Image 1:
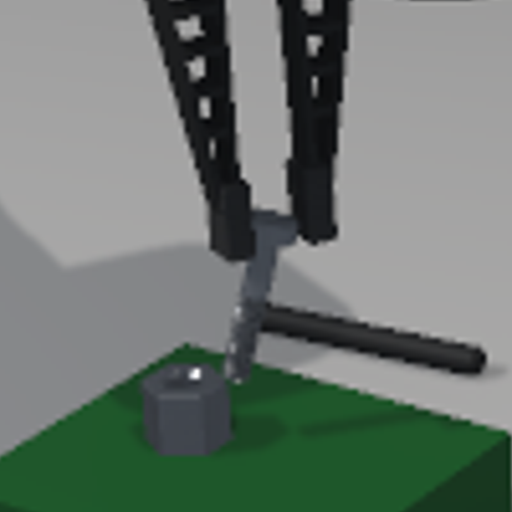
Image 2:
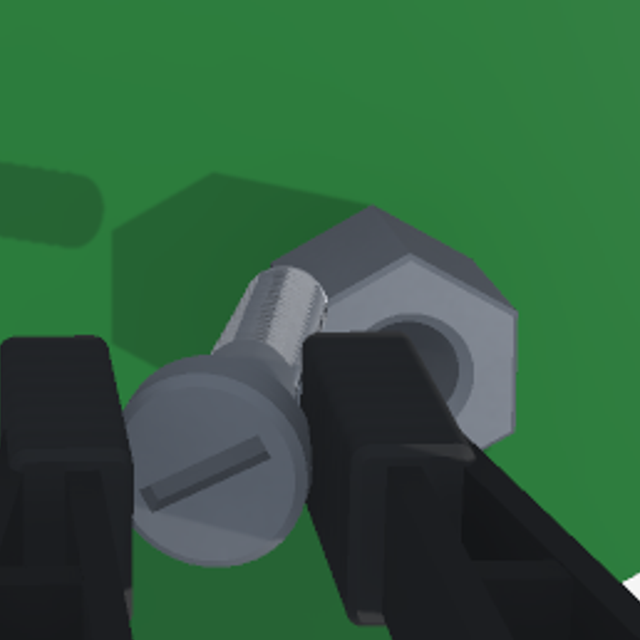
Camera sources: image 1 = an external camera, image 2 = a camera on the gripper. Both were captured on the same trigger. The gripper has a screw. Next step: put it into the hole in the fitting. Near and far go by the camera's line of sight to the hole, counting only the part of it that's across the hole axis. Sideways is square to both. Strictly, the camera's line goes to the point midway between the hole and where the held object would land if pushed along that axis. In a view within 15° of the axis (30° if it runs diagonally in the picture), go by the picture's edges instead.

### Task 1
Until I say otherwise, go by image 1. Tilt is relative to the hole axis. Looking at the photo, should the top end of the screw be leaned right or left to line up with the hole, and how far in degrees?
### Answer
Left, 16.2°
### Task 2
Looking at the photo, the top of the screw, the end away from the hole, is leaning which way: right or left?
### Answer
right
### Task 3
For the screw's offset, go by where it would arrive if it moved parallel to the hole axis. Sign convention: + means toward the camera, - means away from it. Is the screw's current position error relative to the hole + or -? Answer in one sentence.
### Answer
The error is +.
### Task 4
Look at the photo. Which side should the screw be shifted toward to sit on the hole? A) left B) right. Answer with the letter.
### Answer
A
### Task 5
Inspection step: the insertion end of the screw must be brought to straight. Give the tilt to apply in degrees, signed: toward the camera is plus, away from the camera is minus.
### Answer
-5.1°
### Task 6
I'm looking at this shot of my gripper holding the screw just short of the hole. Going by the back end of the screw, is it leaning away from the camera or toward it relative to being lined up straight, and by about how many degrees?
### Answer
Away from the camera, 5.1°
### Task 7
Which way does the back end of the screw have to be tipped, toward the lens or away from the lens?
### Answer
Toward the lens
